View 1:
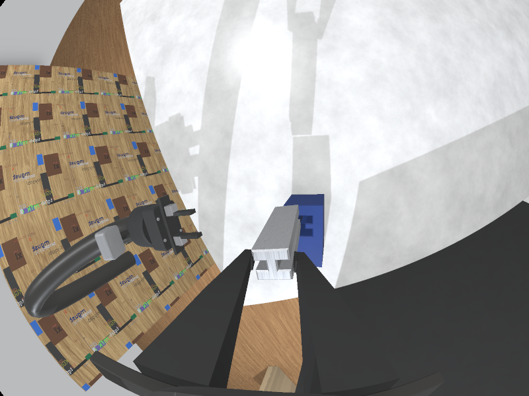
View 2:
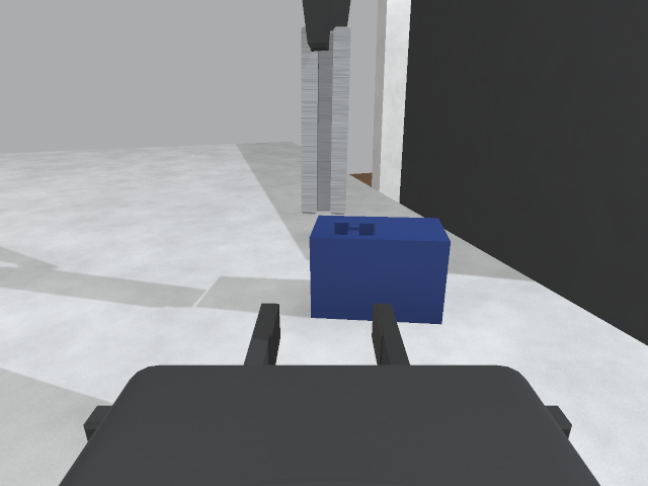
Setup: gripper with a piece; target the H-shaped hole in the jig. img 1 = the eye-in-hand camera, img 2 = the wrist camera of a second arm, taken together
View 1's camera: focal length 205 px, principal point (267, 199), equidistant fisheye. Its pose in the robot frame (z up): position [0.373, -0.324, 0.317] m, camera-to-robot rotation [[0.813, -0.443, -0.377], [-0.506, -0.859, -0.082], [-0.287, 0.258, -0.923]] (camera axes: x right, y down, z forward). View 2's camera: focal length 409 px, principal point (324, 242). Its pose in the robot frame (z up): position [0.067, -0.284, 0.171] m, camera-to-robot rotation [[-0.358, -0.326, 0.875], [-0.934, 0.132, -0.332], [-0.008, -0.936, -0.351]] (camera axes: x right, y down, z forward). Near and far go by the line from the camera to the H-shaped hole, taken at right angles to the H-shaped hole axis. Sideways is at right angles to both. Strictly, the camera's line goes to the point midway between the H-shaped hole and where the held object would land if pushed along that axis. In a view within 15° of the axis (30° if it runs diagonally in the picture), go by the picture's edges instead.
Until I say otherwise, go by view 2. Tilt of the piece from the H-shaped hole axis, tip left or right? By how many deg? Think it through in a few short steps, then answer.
Tip at (324, 210)
50 mm back along its center line: (325, 126)
If it were straight, that would be at (323, 126)
The difference has a component of 1.6 px right
At about 1.72 px/mm, that's 1.6 / 1.72 = 0.9 mm
Its back end leans asin(0.9 / 50) = 1° that way, so its tip points left
=> 1° left
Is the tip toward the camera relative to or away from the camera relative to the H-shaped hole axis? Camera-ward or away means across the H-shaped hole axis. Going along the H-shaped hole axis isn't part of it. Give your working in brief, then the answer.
View 2: tip at (324, 210), H-shaped hole at (353, 227)
View 1: tip at (288, 216), H-shaped hole at (301, 226)
Let g be the gap along the axis, d the offset away from view 2's camera, and s the offset to the right in view 2
s ≈ -18.8 mm
In view 2 it looks 10.5 mm out along the axis: 0.95 g + 0.32 d + 0.01 s = 10.5
In view 1 it looks -18.0 mm across the axis (right is positive): 0.92 d + 0.4 s = -18.0
Solving: g = 15.1 mm, d = -11.4 mm
=> Toward
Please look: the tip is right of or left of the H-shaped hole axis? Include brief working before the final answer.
Tip at (324, 210), H-shaped hole at (353, 227)
Gap along the axis ≈ 15.1 mm
Pushed straight in, it lands at (324, 233)
Its miss has a component of 29.2 px left
Scale that way ≈ 1.55 px/mm
Offset = 29.2 / 1.55 = 18.8 mm
=> Left
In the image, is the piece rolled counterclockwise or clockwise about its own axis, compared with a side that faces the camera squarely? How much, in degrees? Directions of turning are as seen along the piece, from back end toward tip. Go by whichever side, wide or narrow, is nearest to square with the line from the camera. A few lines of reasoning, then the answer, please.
Across its tip, its midline runs from (304, 209) to (343, 210)
Square to the camera, that would run from (304, 210) to (343, 210)
So it's rolled about 1° clockwise
=> 1° clockwise
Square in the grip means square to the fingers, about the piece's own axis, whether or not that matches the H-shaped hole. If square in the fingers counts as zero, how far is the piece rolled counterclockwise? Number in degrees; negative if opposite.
11
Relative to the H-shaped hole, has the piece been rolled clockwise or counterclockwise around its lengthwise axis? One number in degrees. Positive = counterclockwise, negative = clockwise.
4
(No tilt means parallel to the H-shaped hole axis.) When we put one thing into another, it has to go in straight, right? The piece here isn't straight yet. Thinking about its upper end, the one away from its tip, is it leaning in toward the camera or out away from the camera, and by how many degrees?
Out away from the camera, 5 degrees.
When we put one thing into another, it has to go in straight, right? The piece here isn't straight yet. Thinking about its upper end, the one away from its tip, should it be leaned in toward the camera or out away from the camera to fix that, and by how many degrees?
In toward the camera, 5 degrees.
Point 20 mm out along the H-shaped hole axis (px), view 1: (299, 232)
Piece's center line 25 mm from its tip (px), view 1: (285, 224)
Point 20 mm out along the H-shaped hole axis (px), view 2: (353, 198)
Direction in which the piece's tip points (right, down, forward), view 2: [-0.01, 0.96, 0.27]
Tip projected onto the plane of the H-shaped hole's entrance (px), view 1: (290, 212)
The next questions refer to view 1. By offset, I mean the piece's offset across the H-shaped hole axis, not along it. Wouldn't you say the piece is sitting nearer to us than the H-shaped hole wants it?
Yes
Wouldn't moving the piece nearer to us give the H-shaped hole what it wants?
No
